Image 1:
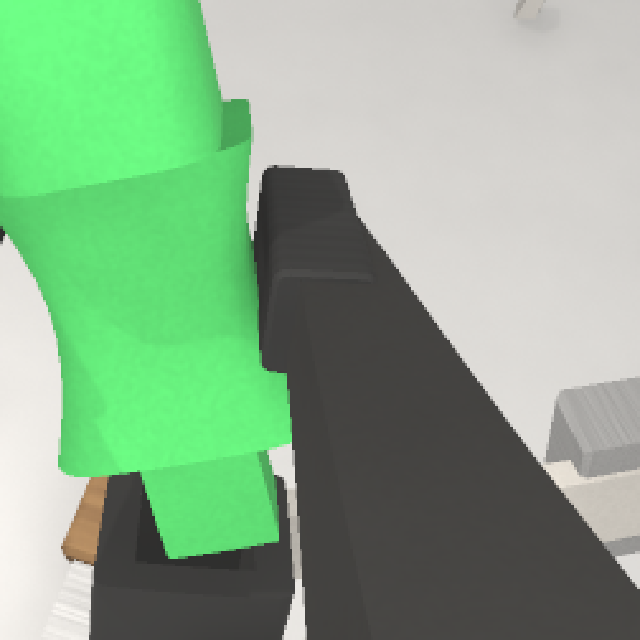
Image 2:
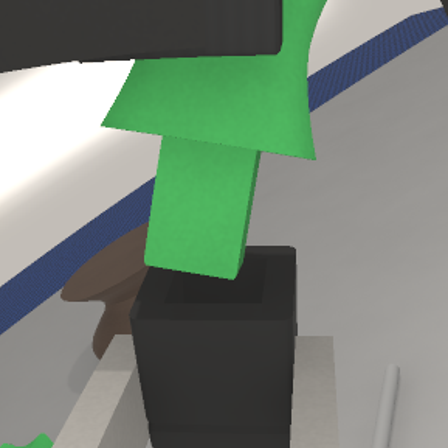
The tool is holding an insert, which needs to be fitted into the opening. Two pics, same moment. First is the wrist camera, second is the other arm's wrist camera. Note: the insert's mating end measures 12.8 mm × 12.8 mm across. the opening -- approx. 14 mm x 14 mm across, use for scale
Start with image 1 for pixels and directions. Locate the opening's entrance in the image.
(196, 527)

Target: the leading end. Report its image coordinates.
(225, 522)

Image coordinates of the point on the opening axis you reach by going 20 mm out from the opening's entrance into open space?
(212, 407)

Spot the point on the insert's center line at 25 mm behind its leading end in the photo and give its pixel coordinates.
(175, 344)

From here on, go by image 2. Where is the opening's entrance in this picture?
(218, 279)

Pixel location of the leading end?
(195, 265)

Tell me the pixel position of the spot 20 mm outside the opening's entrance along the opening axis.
(209, 151)

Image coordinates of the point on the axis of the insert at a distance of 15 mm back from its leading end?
(211, 161)

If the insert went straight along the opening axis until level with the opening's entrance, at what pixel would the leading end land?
(197, 289)

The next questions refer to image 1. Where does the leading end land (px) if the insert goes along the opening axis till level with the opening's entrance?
(221, 544)

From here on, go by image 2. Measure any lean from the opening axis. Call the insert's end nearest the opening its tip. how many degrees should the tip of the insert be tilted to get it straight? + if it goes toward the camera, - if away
-16.9°

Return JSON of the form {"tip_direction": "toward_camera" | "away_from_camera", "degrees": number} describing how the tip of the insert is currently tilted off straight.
{"tip_direction": "toward_camera", "degrees": 16.9}

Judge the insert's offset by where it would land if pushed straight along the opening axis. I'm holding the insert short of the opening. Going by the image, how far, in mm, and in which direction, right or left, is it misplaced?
3.1 mm, left

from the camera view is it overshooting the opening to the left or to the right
to the left

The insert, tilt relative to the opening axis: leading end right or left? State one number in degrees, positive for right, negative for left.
-13.0

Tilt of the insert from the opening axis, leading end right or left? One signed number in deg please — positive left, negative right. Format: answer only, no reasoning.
13.0

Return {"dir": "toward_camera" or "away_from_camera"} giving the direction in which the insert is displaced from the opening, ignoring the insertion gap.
{"dir": "toward_camera"}

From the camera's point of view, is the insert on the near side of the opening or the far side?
The near side.

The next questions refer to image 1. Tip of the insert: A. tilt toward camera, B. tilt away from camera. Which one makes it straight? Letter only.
B

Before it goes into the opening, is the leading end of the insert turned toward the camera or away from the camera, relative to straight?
toward
